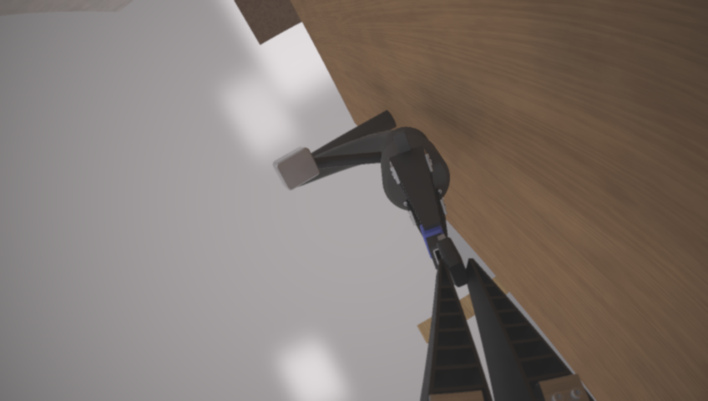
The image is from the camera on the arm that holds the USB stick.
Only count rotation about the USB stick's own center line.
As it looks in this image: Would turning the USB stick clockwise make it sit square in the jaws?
Yes

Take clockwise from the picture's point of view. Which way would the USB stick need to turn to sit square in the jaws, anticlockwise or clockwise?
Clockwise

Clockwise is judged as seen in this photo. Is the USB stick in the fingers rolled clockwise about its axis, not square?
No
